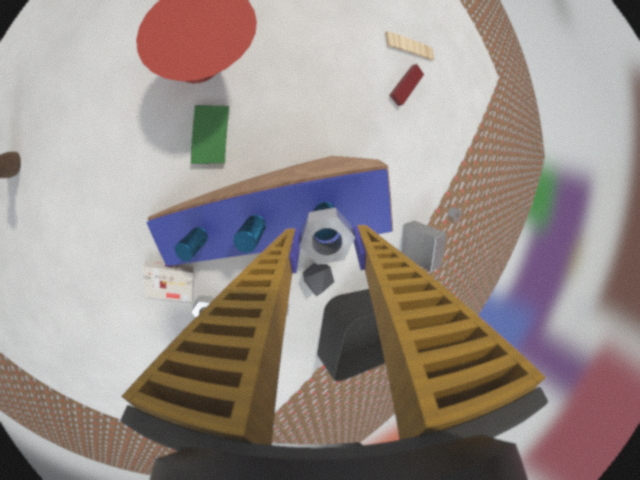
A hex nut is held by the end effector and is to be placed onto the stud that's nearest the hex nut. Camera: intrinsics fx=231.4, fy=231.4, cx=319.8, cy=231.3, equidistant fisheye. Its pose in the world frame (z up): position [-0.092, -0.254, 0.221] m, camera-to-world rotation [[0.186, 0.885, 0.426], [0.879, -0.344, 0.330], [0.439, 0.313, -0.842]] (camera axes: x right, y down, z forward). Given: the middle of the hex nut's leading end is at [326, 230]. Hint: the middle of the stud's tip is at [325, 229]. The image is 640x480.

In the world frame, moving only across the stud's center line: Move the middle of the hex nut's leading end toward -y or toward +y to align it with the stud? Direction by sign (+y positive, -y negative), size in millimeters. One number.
-0.7

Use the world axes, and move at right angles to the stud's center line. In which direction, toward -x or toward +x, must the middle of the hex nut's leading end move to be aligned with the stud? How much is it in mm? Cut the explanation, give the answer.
-x, 0.2 mm

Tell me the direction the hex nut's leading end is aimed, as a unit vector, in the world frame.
[0.00, 0.45, -0.89]

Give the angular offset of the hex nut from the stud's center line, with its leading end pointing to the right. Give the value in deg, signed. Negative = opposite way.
-1

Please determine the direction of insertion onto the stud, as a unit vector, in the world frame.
[0.00, 0.46, -0.89]
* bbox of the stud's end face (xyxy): [312, 217, 337, 240]
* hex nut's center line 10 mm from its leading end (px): [326, 238]
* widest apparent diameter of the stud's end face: 25 px
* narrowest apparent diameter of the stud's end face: 23 px
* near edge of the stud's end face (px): [324, 217]
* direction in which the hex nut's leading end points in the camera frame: [0.00, -0.44, 0.90]
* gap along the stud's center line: 1.4 mm
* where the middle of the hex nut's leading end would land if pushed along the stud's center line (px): [326, 229]
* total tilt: 1°
